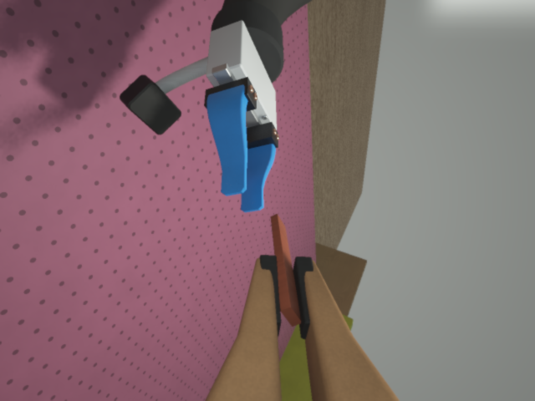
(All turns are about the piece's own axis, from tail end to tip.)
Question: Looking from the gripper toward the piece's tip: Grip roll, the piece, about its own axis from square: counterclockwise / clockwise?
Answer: Counterclockwise
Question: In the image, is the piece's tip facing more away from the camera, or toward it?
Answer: Away
